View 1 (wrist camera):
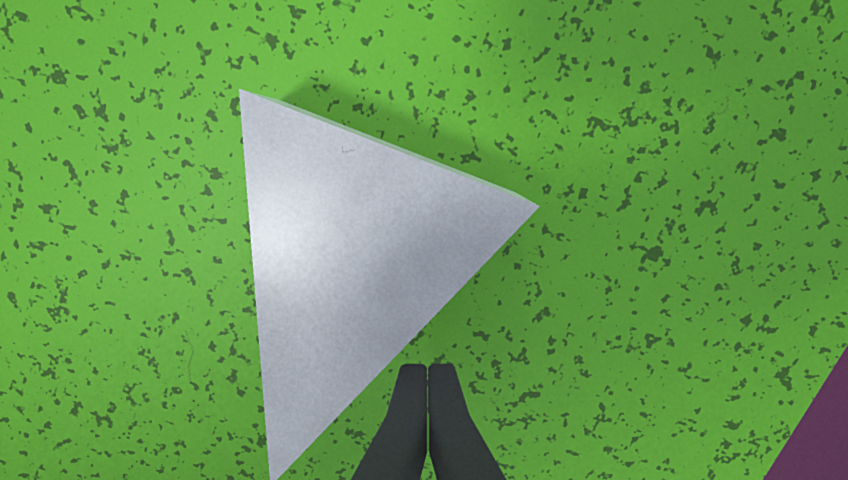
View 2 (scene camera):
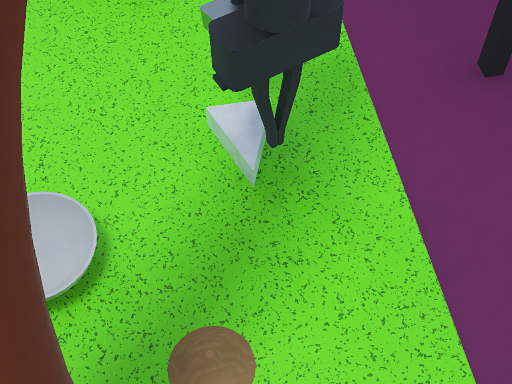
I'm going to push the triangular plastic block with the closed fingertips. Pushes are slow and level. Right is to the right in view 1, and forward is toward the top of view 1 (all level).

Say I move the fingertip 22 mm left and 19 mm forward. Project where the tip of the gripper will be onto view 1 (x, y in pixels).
(344, 320)

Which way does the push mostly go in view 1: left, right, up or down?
left

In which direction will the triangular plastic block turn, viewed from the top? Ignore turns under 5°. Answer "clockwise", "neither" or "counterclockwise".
clockwise

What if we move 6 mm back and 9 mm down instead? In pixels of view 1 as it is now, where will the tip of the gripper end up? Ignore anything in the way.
(427, 388)

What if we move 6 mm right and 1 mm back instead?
(449, 388)

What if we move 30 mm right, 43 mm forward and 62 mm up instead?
(677, 333)

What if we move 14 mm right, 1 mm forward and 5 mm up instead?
(481, 390)

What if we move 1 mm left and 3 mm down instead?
(424, 379)

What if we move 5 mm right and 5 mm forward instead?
(447, 369)

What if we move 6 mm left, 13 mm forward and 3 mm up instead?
(403, 345)
